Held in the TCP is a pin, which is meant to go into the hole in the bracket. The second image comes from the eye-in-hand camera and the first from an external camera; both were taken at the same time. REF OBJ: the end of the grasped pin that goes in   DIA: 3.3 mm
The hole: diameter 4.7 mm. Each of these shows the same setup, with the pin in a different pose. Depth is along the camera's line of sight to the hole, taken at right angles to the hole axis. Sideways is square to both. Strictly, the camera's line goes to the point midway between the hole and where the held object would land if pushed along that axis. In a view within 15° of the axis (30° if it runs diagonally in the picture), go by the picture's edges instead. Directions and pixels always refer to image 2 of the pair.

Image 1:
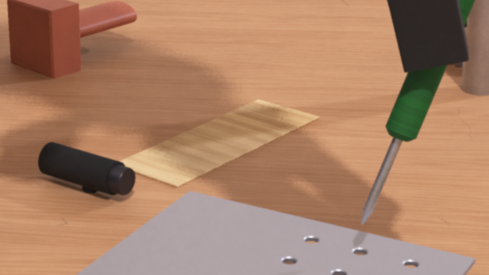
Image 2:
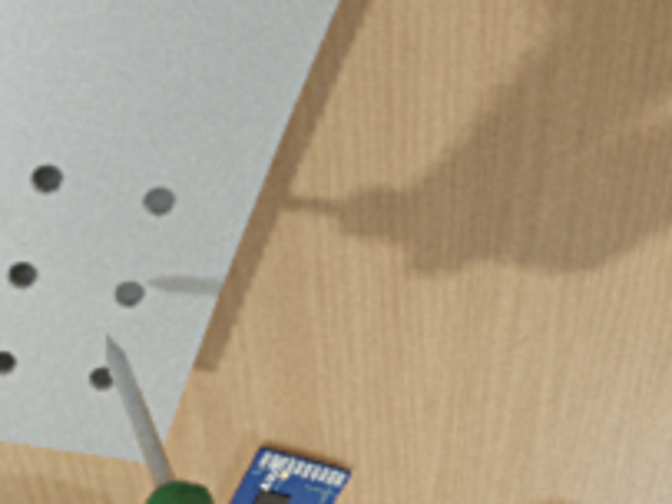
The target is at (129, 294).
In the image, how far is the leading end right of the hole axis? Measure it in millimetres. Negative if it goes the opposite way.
-3.7

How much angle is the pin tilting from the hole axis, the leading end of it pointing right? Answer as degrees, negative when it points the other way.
-15
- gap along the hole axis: 11.8 mm

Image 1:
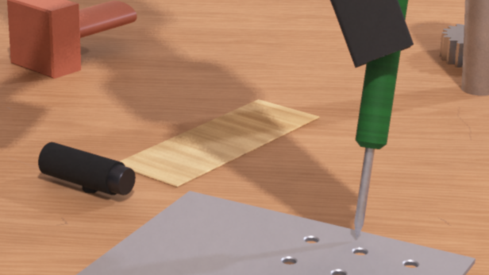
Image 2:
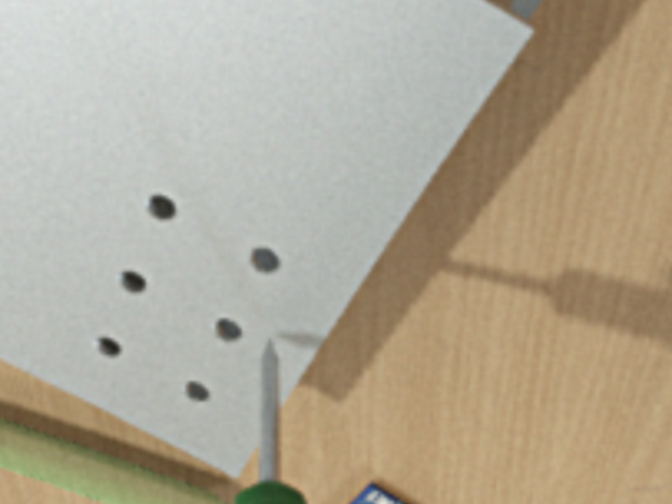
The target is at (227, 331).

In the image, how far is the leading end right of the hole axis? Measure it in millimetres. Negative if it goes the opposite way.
+6.6

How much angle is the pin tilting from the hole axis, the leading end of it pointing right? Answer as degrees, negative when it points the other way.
-20
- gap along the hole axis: 1.2 mm
